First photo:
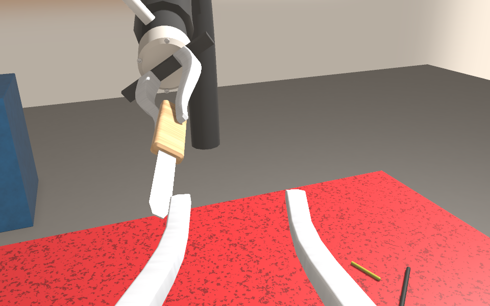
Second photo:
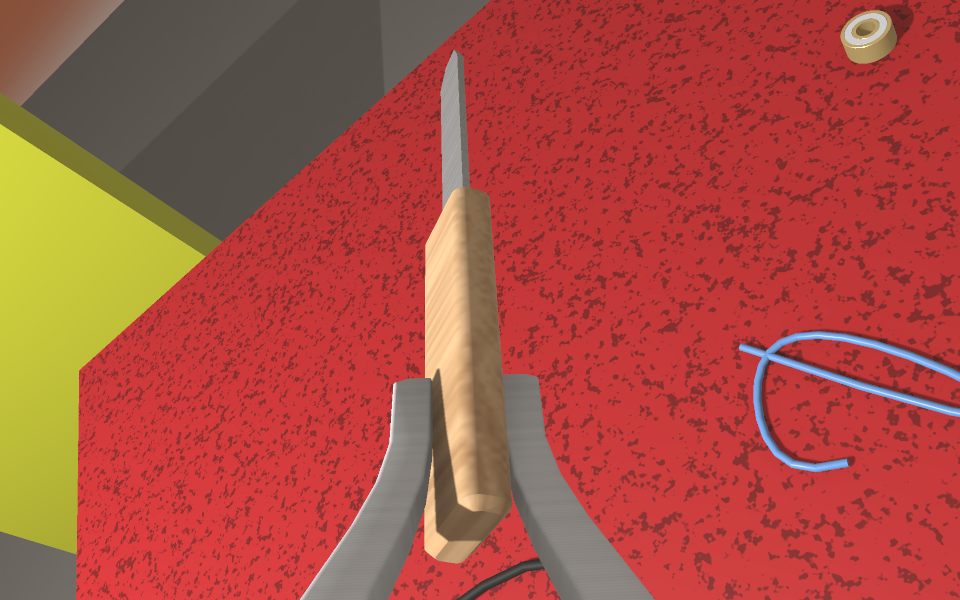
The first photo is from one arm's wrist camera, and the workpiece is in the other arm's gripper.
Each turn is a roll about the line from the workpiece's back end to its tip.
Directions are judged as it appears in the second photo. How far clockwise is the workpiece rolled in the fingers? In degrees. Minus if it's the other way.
24
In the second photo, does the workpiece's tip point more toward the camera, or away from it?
Away
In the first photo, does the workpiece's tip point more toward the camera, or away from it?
Toward
